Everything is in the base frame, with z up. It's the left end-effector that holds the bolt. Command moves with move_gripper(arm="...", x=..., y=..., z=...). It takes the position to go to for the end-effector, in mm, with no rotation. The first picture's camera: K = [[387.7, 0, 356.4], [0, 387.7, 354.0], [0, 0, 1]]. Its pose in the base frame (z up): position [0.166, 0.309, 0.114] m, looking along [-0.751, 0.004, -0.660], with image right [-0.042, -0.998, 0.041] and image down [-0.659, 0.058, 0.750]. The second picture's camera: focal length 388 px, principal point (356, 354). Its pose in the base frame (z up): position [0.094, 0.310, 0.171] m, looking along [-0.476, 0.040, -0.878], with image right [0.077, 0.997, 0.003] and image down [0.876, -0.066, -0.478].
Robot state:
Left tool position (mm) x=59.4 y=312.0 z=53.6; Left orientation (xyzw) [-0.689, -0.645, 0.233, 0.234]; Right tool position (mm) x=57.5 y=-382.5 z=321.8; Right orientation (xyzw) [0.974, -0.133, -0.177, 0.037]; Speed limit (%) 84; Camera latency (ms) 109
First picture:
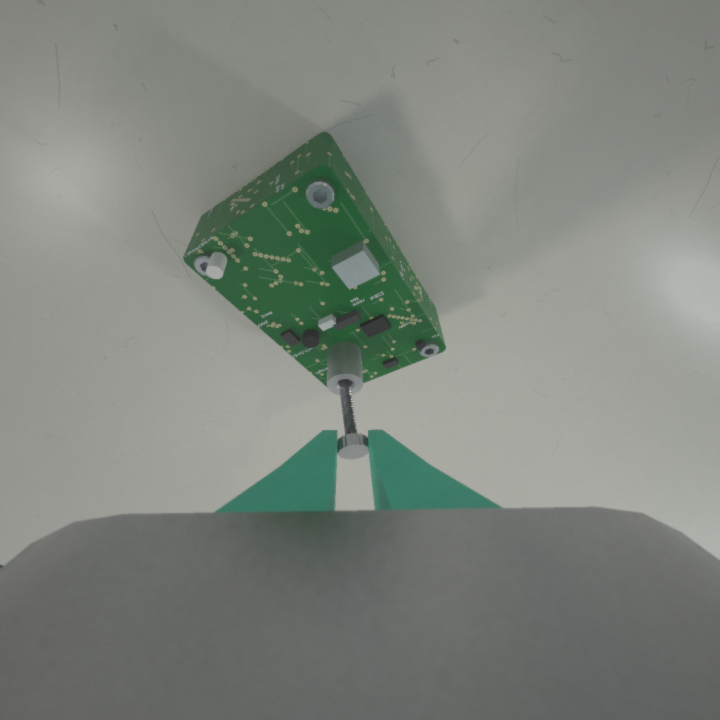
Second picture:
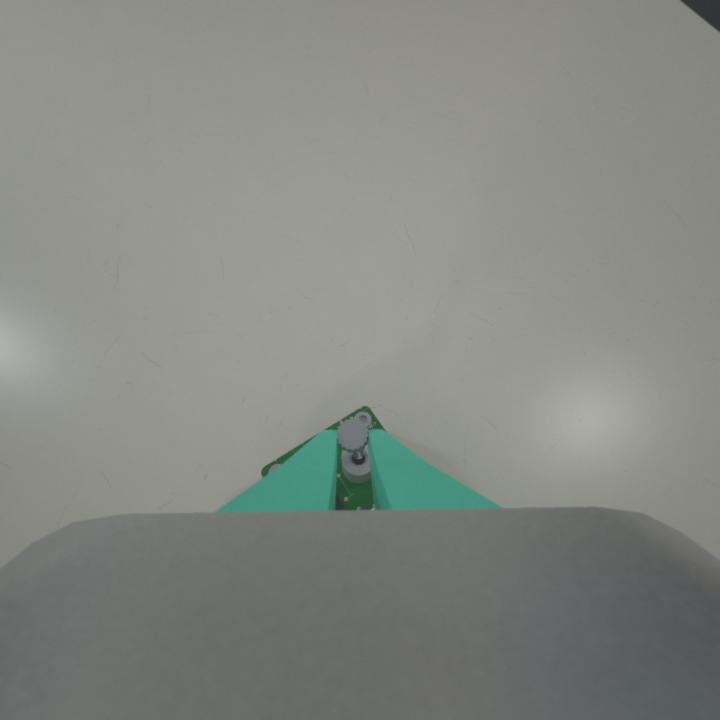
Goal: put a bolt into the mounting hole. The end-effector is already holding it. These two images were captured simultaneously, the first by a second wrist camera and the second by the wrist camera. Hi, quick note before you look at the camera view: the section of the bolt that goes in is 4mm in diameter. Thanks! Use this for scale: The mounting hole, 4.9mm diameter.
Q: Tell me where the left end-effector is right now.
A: x=59.4 y=312.0 z=53.6
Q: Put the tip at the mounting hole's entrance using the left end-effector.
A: move_gripper(arm="left", x=60.4, y=312.0, z=52.3)
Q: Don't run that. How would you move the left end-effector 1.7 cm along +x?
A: move_gripper(arm="left", x=76.4, y=312.0, z=53.6)
